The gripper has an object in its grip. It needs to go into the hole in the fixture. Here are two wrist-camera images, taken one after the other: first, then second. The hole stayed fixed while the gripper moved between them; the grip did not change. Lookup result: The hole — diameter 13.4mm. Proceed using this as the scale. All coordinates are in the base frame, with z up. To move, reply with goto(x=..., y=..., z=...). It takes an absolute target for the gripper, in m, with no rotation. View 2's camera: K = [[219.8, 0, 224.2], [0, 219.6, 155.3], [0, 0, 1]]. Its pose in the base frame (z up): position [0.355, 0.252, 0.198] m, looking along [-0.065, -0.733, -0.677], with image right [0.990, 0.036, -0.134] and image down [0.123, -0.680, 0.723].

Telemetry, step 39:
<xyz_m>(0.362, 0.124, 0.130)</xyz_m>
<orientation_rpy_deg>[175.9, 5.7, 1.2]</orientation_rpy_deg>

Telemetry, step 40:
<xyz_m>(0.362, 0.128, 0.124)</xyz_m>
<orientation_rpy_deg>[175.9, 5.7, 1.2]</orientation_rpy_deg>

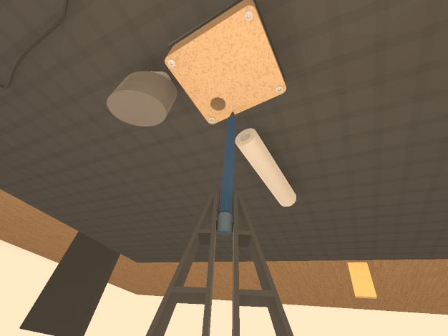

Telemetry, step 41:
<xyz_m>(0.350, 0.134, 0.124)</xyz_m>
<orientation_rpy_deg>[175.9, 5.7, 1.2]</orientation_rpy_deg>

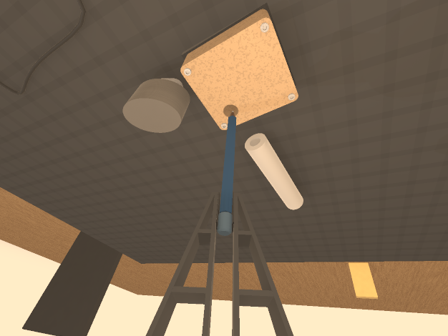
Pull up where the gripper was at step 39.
(0.362, 0.124, 0.130)
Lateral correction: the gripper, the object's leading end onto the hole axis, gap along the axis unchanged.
goto(x=0.348, y=0.133, z=0.124)
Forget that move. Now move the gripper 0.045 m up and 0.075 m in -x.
goto(x=0.275, y=0.134, z=0.169)
